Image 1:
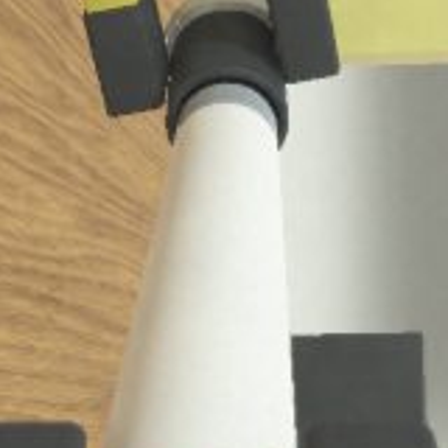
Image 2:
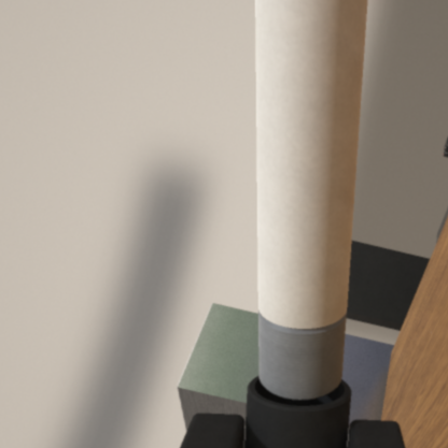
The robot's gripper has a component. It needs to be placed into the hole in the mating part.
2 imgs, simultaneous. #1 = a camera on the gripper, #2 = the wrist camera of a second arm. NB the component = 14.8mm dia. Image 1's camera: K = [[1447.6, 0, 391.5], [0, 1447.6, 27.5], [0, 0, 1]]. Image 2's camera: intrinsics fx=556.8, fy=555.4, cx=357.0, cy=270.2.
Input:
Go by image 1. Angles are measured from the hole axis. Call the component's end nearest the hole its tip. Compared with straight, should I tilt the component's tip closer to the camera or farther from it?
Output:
Closer to the camera.
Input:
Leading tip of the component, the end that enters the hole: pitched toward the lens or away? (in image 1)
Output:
Away
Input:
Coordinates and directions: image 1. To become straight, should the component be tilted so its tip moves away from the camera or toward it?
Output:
It should be tilted so its tip moves toward the camera.
